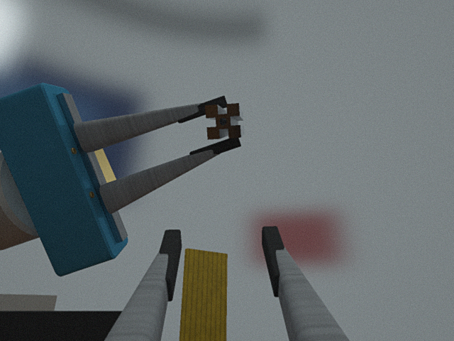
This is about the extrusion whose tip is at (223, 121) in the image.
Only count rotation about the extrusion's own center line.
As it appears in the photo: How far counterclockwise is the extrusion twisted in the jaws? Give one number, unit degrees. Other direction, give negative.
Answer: -15
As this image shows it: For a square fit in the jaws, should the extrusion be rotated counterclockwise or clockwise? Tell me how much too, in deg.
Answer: 15 degrees counterclockwise
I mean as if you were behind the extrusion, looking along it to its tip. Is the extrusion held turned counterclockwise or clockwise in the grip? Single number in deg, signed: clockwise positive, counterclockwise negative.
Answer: -15
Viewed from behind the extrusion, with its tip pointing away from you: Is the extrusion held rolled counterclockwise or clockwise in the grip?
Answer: counterclockwise
